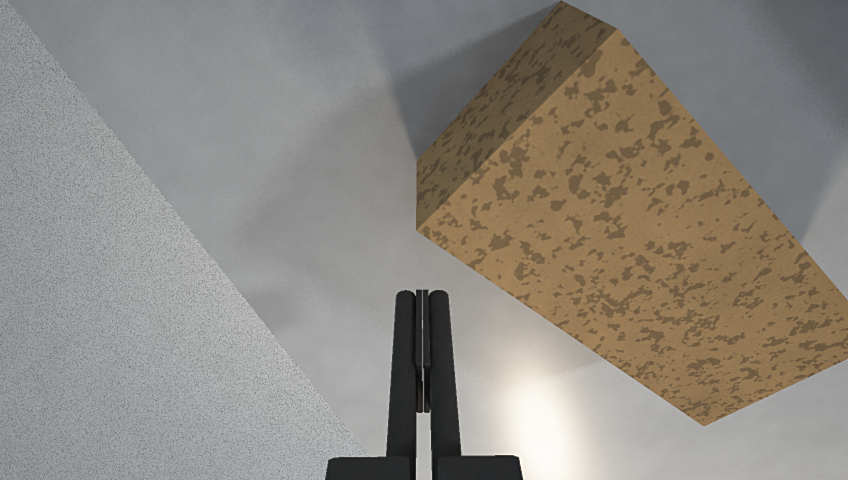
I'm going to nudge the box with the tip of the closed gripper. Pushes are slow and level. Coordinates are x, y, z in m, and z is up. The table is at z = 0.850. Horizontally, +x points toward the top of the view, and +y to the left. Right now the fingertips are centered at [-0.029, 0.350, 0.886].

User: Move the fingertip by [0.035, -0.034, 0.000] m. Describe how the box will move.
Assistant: It slides, and turns clockwise by about 20° (seen from above).
